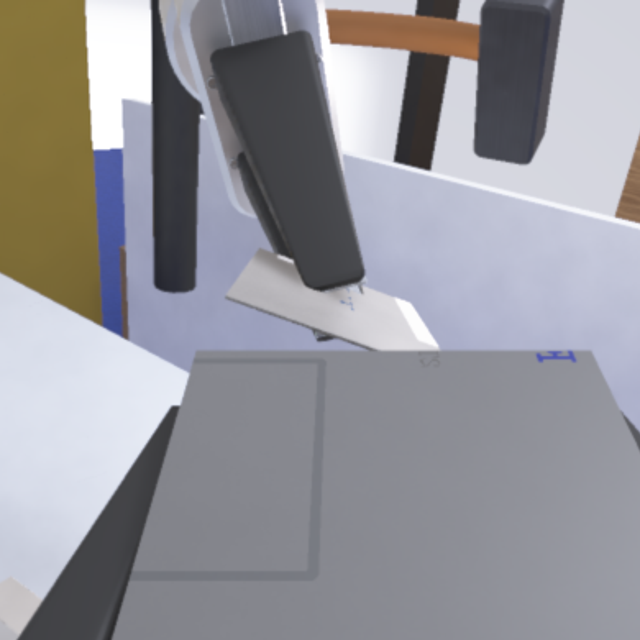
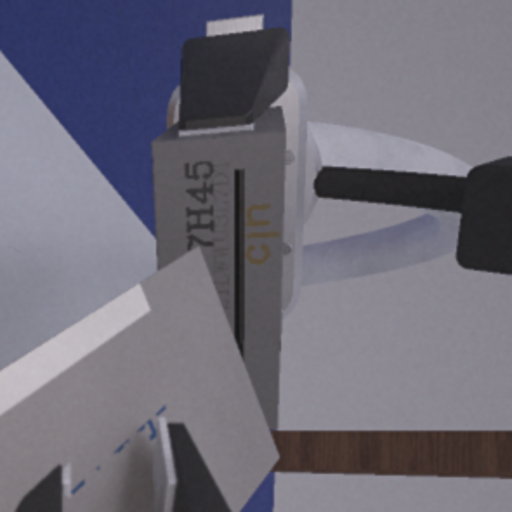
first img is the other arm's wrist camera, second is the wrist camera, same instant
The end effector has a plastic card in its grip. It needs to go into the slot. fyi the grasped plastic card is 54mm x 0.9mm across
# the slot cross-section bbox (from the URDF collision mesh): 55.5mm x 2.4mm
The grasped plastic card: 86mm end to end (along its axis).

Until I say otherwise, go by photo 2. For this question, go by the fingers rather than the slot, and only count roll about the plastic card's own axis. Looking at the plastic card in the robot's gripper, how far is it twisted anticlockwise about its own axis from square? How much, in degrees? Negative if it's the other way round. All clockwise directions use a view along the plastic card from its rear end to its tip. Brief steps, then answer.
Across its tip, its midline runs from [199, 252] to [276, 452]
Square in the fingers, that would run from [255, 248] to [226, 446]
So it's rolled about 29° anticlockwise
Answer: +29
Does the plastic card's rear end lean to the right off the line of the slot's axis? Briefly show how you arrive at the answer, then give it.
Tip at [239, 355]
50 mm back along its center line: [132, 458]
If it were straight, that would be at [228, 461]
The difference has a component of 97.1 px to the left
At about 5.68 px/mm, that's 97.1 / 5.68 = 17.1 mm
Its rear end leans asin(17.1 / 50) = 20° that way, so its tip points to the right
Answer: no
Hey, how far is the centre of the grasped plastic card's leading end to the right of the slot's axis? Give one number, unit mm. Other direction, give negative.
+1.9
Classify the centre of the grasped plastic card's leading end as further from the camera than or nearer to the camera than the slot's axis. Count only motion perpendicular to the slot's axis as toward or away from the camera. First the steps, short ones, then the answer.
Photo 2: tip at [239, 355], slot at [239, 286]
Photo 1: tip at [344, 339], slot at [401, 390]
Let g be the gap along the axis, d the offset away from photo 2's camera, and s the offset to the right in photo 2
s ≈ 1.9 mm
In photo 2 it looks 15.6 mm out along the axis: 0.28 g + 0.96 d - 0.02 s = 15.6
In photo 1 it looks 12.4 mm out along the axis: 0.63 g + 0.02 d + 0.78 s = 12.4
Solving: g = 17.0 mm, d = 11.3 mm
Answer: further
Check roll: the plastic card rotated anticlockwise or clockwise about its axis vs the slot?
anticlockwise
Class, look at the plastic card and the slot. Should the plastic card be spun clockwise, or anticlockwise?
clockwise
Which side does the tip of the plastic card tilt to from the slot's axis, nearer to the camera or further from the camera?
nearer
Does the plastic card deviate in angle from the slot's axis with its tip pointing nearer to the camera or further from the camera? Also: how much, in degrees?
nearer, 4°
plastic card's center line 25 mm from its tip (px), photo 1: [341, 315]
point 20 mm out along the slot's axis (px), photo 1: [396, 334]
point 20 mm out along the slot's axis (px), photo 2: [236, 312]
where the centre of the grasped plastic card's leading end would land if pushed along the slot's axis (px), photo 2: [242, 330]
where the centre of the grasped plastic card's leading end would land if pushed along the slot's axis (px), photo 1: [344, 388]
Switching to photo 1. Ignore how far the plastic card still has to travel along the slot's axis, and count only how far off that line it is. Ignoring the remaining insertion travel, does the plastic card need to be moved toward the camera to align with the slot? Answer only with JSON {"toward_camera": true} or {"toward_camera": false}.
{"toward_camera": false}
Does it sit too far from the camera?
No.
